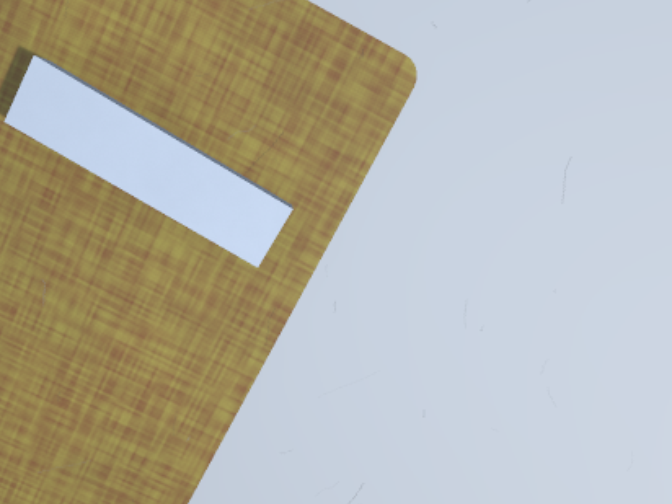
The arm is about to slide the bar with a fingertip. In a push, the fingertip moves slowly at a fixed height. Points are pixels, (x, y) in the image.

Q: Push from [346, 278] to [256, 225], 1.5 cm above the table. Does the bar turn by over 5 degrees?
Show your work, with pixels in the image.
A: In the image, it goes mostly left.
The center of mass is at [155, 165].
The push's line passes through the center of mass.
Pushing left, through the center of mass, slides it with almost no turn.
Answer: No.
